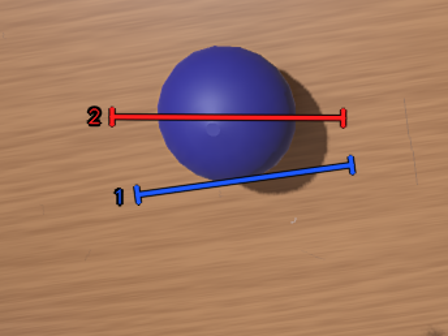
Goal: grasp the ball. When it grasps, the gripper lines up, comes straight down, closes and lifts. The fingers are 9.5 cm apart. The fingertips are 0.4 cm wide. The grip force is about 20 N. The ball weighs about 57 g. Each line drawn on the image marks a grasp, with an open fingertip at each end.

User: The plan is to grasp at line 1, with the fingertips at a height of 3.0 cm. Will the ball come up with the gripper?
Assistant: No.
